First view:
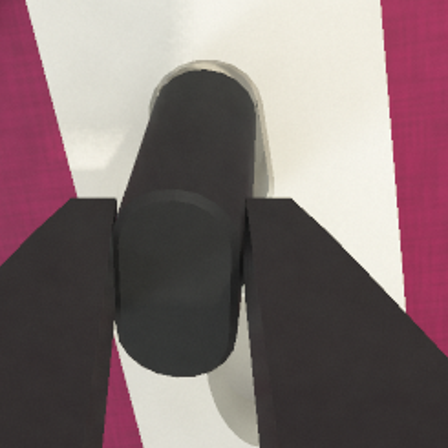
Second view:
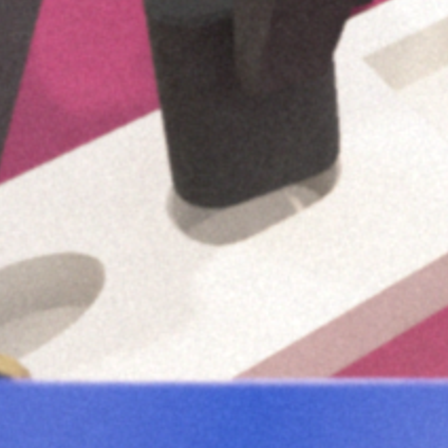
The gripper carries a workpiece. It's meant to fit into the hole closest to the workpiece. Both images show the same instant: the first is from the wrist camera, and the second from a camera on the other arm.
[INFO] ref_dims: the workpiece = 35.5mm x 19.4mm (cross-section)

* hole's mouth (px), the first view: (212, 151)
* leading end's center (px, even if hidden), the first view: (204, 152)
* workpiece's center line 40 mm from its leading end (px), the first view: (180, 268)
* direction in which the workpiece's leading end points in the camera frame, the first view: [0.12, -0.53, 0.84]
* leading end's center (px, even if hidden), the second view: (257, 165)
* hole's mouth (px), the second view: (255, 184)
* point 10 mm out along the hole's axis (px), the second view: (254, 150)
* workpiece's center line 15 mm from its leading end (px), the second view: (250, 108)
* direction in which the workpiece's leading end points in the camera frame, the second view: [0.07, 0.84, 0.54]
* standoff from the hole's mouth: 3.4 mm
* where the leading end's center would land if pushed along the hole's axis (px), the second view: (257, 176)
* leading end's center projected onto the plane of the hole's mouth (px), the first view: (204, 145)
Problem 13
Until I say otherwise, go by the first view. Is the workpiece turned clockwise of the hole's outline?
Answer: Yes.
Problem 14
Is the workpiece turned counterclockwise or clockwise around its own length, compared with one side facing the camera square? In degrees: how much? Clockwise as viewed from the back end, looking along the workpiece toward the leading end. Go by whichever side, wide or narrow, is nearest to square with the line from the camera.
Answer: counterclockwise, 10.0°
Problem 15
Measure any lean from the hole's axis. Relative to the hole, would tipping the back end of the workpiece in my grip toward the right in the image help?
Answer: Yes
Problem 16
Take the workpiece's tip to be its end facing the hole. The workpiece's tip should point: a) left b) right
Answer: a
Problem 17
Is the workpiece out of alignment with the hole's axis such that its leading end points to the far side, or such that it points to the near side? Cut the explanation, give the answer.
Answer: near side
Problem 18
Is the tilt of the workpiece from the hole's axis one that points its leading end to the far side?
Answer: no
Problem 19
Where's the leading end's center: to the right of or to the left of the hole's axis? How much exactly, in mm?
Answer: left, 1.6 mm
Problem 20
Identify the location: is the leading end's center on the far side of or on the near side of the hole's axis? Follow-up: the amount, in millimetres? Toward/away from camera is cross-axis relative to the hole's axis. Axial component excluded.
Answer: near side, 1.4 mm
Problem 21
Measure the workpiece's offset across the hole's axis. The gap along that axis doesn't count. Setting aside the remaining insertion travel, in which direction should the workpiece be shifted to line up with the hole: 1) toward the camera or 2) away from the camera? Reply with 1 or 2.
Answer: 2
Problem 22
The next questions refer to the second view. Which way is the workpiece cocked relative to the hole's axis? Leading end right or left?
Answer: right
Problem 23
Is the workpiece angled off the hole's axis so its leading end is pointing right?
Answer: yes
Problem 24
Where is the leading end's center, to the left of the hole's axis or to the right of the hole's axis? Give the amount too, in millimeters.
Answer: right, 0.5 mm
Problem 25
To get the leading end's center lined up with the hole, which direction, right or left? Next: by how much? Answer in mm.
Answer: left, 0.5 mm
